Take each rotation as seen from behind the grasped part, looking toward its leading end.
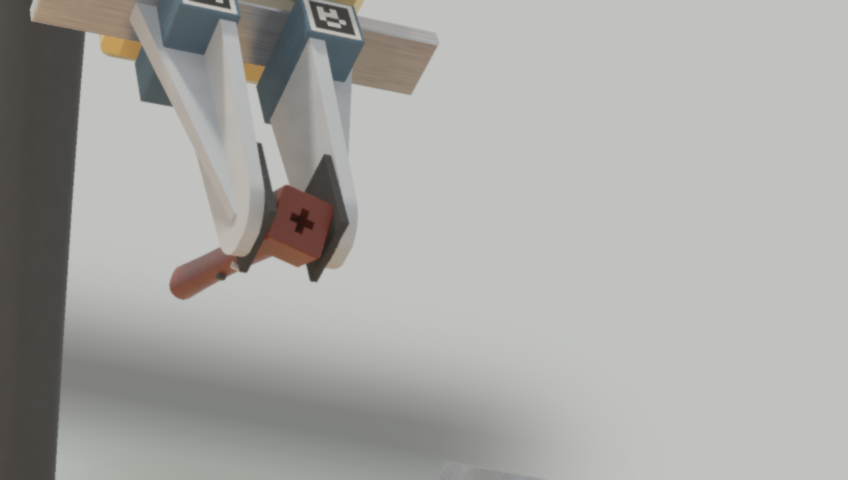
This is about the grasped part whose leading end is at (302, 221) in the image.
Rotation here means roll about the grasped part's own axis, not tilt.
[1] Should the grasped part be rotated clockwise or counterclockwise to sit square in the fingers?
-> Clockwise
